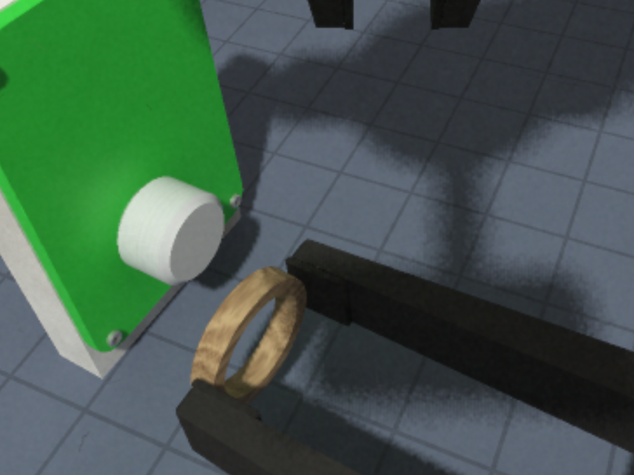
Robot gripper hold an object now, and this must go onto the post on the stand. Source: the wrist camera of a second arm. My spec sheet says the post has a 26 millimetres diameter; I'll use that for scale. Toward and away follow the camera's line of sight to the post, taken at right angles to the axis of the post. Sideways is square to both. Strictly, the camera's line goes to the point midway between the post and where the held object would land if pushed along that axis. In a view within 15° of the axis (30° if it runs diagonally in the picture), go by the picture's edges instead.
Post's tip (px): (198,241)
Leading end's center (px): (240,332)
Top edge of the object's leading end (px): (277,267)
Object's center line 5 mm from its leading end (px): (256,341)
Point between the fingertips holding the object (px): (248,335)
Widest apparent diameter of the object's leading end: 152 px
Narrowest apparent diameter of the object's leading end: 60 px
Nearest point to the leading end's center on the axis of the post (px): (275,276)
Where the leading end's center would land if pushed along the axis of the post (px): (162,293)

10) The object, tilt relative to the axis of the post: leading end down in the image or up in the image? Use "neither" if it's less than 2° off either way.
Up

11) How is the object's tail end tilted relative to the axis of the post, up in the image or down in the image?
Down

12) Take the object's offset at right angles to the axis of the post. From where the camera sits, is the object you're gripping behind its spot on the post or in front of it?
In front

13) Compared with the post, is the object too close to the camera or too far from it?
Too close
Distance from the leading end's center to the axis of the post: 16 mm
